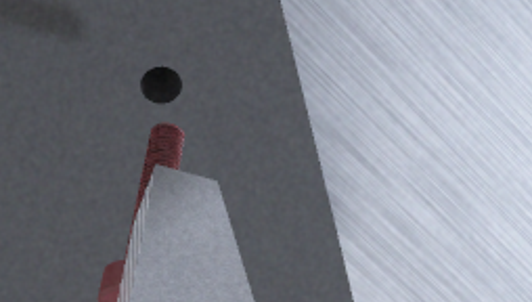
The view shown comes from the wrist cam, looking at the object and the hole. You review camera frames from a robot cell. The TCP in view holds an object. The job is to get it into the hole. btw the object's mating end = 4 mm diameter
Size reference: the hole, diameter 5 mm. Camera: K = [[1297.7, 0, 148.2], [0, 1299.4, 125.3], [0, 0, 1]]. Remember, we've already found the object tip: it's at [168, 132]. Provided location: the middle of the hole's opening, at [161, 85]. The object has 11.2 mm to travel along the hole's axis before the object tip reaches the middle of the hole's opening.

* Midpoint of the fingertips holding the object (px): [148, 260]
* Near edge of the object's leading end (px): [166, 121]
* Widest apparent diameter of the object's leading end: 36 px
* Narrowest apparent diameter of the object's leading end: 21 px
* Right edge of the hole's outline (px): [182, 84]
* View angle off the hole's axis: 28 degrees
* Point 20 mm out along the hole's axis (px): [164, 172]
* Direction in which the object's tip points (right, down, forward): [0.16, -0.78, 0.60]
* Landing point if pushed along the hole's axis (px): [166, 86]
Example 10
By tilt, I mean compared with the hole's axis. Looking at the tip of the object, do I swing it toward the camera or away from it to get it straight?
Away
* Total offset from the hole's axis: 0.6 mm
